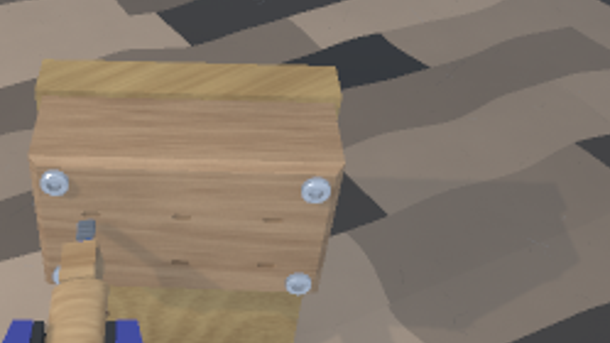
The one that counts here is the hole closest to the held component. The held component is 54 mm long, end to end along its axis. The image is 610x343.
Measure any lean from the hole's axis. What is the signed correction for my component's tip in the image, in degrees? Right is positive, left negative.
2°
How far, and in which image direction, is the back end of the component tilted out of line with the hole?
2° to the right
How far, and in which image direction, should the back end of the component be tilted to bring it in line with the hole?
2° to the left
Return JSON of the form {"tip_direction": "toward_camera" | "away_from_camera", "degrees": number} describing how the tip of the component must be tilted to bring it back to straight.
{"tip_direction": "toward_camera", "degrees": 5}
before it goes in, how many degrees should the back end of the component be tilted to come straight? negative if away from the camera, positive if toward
-5°
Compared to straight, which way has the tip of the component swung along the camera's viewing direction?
Away from the camera
